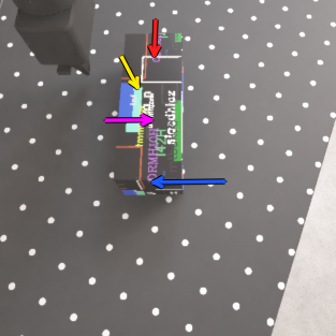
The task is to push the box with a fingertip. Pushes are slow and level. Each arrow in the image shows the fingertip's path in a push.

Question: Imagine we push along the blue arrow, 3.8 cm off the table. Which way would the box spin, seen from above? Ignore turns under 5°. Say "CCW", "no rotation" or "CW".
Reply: CW

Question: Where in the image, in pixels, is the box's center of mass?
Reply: [153, 112]

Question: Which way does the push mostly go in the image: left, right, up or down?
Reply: left
